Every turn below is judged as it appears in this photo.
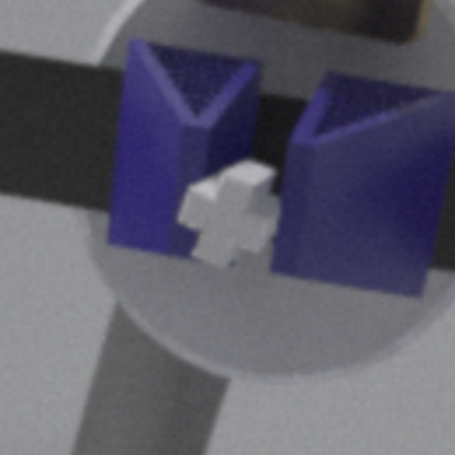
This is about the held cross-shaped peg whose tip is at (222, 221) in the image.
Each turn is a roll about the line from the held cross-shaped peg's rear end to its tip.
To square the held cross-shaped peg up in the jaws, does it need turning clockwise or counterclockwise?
counterclockwise
